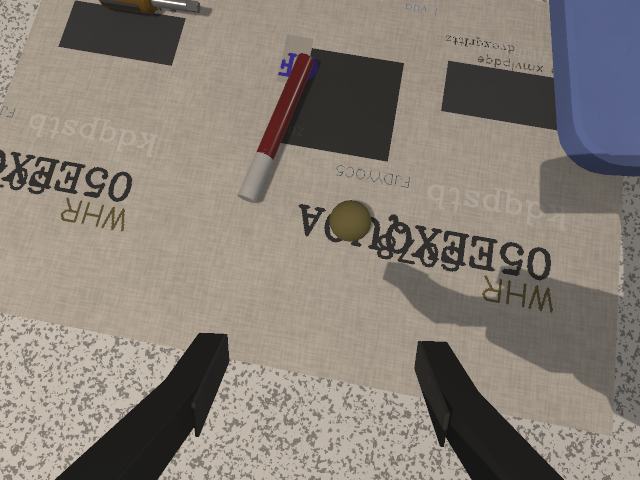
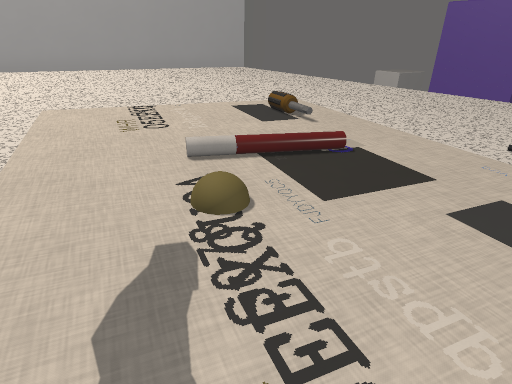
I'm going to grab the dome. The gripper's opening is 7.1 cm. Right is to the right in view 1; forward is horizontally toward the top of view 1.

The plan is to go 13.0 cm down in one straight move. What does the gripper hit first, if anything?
Nothing
